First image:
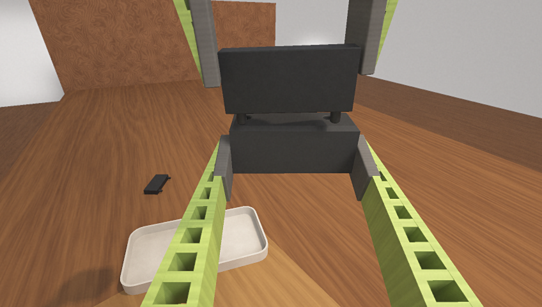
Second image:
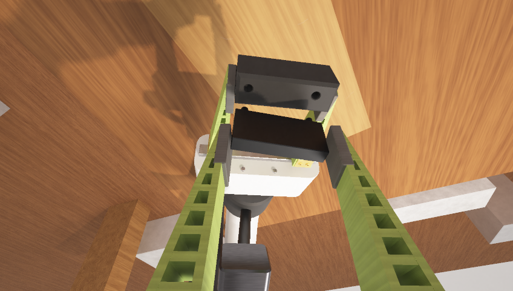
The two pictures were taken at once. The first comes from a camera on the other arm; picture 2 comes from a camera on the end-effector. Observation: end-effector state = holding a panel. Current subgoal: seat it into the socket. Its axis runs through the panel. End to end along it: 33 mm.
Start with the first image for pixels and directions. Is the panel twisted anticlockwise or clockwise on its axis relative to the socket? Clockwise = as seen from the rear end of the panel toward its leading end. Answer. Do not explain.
clockwise
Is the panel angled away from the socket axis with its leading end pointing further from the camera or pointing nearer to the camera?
further
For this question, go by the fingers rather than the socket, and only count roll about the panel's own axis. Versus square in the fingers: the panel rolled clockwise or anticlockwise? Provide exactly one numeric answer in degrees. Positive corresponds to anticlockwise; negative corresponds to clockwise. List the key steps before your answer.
Across its leading end, its midline runs from [237, 123] to [339, 121]
Square in the fingers, that would run from [236, 127] to [337, 117]
So it's rolled about 11° clockwise
Answer: -11
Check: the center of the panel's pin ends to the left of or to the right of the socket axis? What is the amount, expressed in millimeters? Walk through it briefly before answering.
Leading end at [287, 122], socket at [287, 117]
Gap along the axis ≈ 3.5 mm
Pushed straight in, it lands at [287, 129]
Its miss has a component of 0.9 px to the right
Scale that way ≈ 1.96 px/mm
Offset = 0.9 / 1.96 = 0.5 mm
Answer: right, 0.5 mm
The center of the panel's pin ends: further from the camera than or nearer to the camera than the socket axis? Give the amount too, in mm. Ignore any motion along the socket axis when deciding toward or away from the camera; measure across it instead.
nearer, 15.1 mm
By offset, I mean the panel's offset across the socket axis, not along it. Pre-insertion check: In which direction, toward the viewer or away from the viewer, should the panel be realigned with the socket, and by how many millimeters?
Away from the viewer, 15.1 mm
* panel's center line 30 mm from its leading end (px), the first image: [287, 56]
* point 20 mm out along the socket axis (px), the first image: [288, 79]
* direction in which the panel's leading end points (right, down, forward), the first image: [0.04, 0.84, 0.54]
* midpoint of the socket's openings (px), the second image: [282, 92]
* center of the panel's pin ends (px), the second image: [277, 114]
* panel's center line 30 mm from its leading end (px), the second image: [279, 146]
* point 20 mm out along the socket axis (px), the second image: [286, 111]
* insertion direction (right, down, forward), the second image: [-0.04, -0.70, 0.71]
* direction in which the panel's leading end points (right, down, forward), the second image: [0.01, -0.72, 0.70]
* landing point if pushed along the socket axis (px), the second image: [276, 111]
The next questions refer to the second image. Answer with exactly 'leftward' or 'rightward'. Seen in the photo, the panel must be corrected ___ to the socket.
rightward
